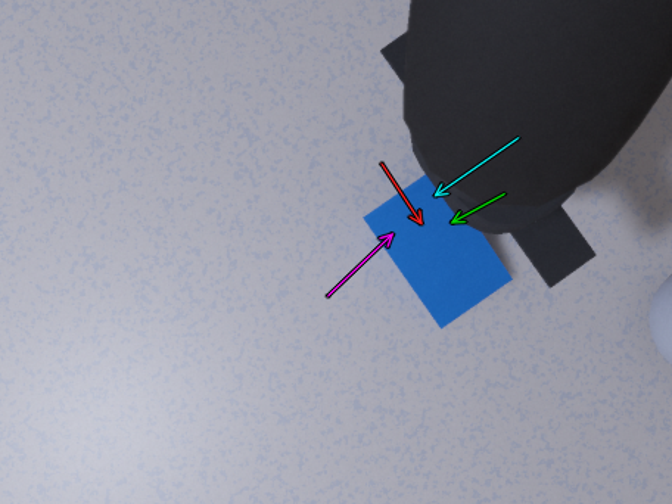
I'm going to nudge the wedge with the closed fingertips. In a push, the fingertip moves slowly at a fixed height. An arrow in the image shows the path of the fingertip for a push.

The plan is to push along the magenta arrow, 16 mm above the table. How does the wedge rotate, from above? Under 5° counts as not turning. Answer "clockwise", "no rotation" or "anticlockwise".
clockwise
